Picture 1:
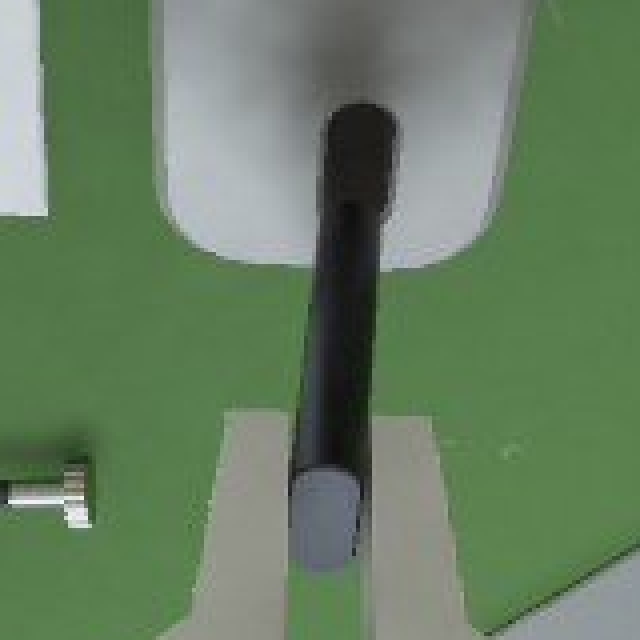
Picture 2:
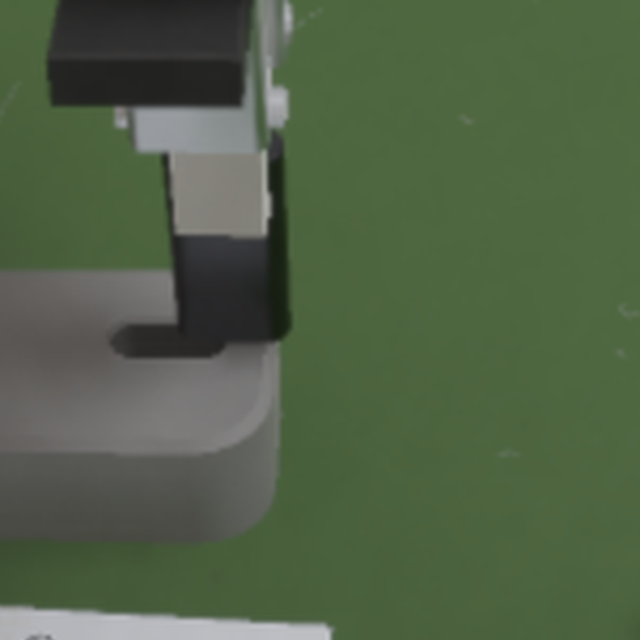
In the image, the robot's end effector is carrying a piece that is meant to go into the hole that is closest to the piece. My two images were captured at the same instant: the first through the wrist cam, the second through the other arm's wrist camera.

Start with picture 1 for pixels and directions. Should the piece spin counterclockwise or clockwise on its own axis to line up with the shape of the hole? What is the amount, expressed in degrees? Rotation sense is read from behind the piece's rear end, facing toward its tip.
0 degrees
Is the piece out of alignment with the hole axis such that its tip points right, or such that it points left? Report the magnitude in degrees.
right, 4 degrees
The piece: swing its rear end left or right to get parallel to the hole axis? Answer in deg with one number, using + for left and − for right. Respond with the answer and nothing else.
-4
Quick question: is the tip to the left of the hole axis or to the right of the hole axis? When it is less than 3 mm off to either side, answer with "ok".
ok
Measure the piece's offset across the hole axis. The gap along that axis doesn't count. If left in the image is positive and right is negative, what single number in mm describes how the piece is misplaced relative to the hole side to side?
+1 mm
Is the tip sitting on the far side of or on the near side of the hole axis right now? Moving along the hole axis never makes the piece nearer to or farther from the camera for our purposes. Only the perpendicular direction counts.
far side
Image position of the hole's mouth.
(358, 170)
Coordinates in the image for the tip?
(347, 256)
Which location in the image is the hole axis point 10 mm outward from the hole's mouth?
(359, 239)
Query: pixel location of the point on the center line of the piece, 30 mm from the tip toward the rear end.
(325, 494)
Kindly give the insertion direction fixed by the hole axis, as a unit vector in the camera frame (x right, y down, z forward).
[0.01, -0.81, 0.59]
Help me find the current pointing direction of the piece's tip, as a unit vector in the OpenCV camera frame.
[0.08, -0.80, 0.59]
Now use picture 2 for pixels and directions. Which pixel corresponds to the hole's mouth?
(168, 337)
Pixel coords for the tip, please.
(234, 326)
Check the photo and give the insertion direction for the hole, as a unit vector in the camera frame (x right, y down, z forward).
[0.05, 0.68, 0.73]
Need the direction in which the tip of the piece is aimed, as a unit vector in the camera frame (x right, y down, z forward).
[0.06, 0.62, 0.78]
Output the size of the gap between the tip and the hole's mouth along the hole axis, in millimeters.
3 mm
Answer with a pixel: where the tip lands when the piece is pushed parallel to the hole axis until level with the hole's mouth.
(235, 341)
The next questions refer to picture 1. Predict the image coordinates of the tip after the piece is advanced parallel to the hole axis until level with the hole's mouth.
(347, 238)
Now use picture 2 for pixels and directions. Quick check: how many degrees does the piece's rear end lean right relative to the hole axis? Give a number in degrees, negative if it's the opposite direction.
-1
